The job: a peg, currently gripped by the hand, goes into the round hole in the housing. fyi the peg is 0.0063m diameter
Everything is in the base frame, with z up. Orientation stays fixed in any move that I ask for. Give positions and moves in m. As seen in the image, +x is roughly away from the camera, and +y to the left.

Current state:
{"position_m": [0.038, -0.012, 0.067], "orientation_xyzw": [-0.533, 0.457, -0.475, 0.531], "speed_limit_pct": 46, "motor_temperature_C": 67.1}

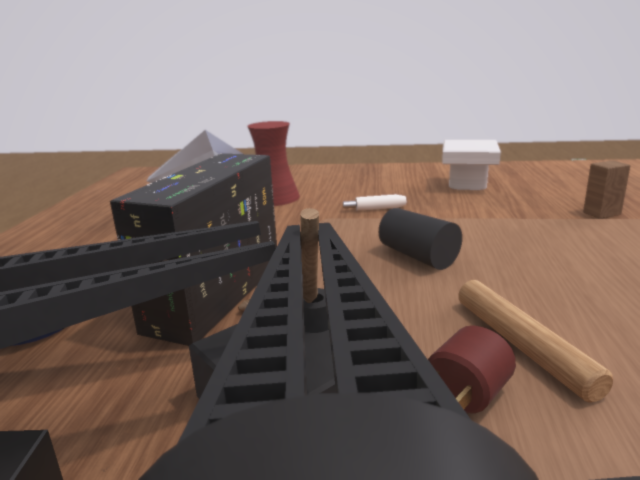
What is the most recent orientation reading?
[-0.533, 0.457, -0.475, 0.531]
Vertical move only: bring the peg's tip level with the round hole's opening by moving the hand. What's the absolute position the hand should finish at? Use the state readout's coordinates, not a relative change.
[0.038, -0.012, 0.067]
